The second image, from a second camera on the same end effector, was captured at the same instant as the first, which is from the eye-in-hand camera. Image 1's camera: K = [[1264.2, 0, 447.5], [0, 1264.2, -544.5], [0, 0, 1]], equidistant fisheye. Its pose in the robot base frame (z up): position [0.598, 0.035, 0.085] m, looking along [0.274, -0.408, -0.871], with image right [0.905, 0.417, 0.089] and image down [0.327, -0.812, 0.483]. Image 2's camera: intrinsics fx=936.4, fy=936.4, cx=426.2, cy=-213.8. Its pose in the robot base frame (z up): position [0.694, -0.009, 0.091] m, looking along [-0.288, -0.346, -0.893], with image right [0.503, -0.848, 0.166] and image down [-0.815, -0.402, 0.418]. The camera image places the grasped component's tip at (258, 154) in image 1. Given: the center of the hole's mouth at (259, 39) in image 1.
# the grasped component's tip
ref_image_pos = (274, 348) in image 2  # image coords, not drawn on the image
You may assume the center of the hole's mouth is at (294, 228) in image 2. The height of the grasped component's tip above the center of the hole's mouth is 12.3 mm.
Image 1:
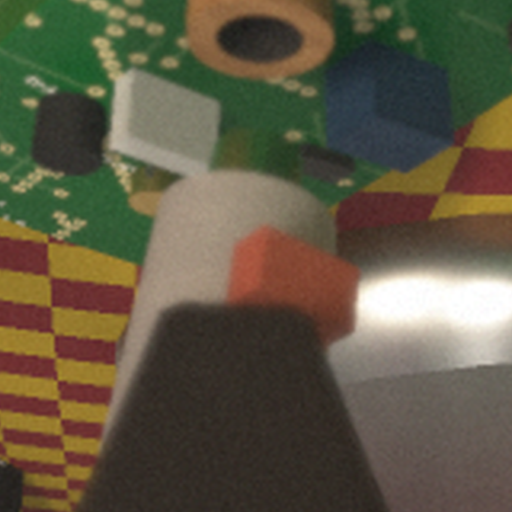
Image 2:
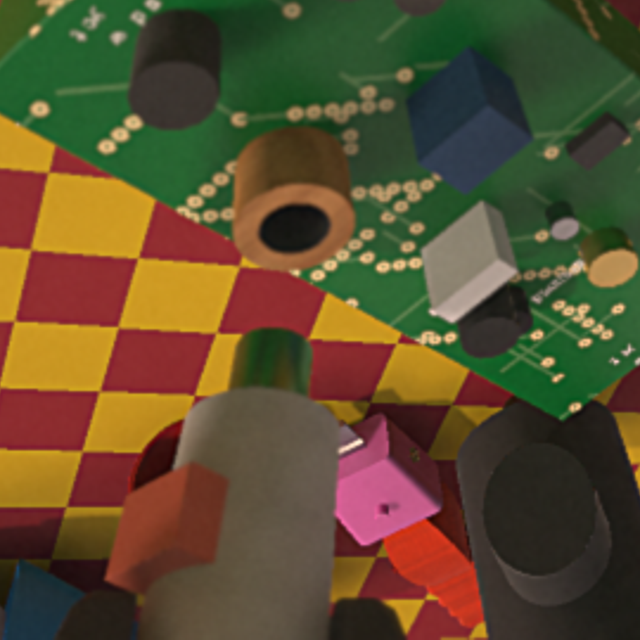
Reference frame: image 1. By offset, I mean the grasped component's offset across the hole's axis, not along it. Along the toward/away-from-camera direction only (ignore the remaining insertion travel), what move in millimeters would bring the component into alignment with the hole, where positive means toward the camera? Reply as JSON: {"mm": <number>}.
{"mm": -2.2}
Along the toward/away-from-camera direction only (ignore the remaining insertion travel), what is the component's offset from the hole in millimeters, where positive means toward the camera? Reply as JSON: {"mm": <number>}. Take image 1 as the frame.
{"mm": 2.2}
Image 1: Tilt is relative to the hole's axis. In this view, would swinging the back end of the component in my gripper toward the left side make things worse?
Yes
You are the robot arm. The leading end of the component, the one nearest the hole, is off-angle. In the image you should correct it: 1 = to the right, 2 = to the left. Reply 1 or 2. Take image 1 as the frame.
2
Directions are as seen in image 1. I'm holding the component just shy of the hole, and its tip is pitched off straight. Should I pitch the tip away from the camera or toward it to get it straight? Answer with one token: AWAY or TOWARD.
TOWARD
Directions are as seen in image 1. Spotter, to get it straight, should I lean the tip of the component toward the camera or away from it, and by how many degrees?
Toward the camera, 9°
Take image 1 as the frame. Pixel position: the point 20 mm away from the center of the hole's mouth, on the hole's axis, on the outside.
(258, 258)
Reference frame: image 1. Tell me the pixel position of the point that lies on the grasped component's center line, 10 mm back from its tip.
(241, 262)
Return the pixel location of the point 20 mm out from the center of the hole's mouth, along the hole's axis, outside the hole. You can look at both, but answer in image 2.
(305, 440)
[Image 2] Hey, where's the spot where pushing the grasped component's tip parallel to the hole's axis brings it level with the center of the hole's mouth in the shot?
(271, 228)
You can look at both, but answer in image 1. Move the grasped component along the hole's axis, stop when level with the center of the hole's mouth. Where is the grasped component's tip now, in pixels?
(259, 24)
